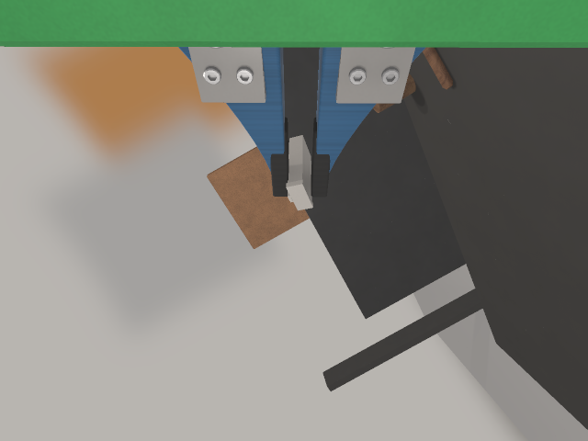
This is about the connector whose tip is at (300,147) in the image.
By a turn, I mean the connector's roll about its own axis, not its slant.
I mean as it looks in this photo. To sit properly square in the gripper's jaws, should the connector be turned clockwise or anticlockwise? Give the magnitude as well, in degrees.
17.8° clockwise
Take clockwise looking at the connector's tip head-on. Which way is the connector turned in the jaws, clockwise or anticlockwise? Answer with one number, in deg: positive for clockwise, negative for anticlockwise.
17.8
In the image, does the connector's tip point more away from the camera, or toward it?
away
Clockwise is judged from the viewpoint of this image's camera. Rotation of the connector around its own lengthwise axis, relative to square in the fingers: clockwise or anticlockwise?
anticlockwise
